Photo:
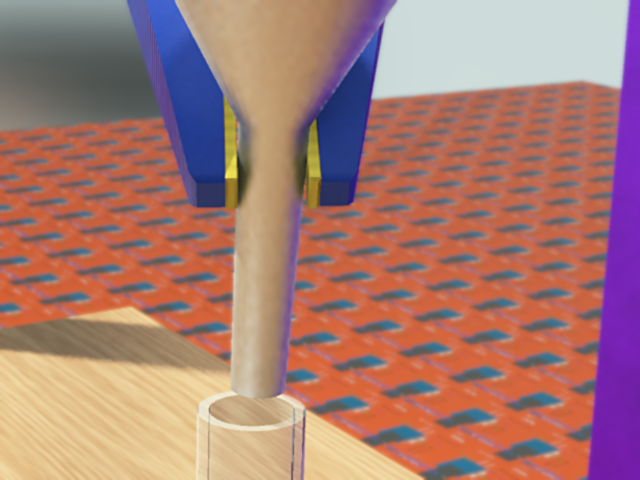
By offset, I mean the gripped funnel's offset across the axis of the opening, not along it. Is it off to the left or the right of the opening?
right
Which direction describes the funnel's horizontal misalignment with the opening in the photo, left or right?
Right
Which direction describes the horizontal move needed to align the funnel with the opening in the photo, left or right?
Left
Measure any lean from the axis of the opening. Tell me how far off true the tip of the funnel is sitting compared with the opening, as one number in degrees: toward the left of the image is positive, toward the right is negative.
2°
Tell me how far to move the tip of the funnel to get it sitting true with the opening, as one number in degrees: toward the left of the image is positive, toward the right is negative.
-2°
